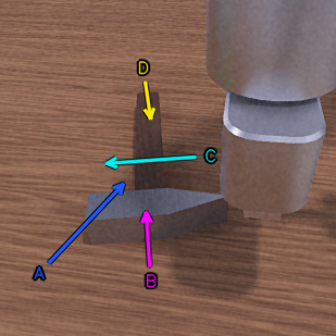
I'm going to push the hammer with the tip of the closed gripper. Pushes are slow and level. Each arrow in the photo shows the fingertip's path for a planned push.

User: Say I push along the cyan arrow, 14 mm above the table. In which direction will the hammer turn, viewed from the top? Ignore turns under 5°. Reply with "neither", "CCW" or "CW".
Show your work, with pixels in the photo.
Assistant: The push goes from [195, 157] to [107, 163].
In the photo, it goes mostly left.
The center of mass is at [146, 206].
The push's line passes above the center of mass.
Pushing left, above the center of mass, turns it counterclockwise.
Answer: CCW
